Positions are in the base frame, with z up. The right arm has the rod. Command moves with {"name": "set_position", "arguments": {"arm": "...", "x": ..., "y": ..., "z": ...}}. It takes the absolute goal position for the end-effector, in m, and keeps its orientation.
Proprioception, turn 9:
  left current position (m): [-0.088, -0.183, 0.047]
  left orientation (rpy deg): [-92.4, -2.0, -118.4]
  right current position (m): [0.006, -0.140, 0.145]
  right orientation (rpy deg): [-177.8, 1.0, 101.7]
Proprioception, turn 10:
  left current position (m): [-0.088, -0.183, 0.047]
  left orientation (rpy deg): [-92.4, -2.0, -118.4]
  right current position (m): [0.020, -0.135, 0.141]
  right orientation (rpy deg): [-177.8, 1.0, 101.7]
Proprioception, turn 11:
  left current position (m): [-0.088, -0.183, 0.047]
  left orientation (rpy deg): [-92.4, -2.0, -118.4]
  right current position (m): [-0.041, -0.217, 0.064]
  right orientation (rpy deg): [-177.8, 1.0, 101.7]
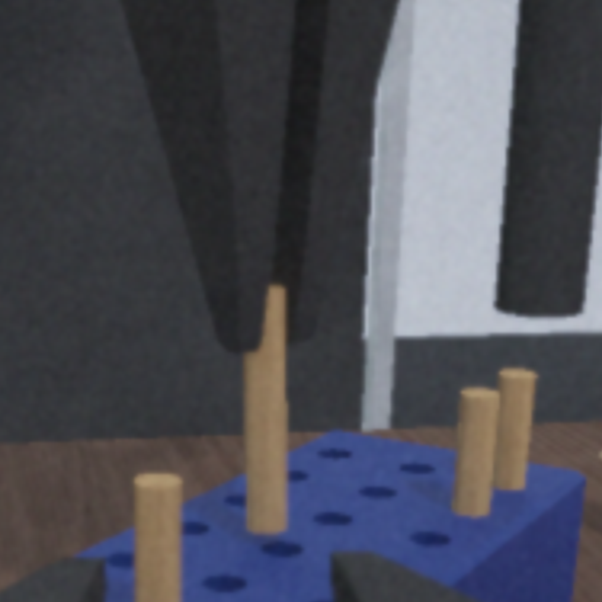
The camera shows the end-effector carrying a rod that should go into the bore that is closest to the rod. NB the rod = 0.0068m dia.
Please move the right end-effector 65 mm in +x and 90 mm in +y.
{"name": "set_position", "arguments": {"arm": "right", "x": 0.024, "y": -0.127, "z": 0.064}}
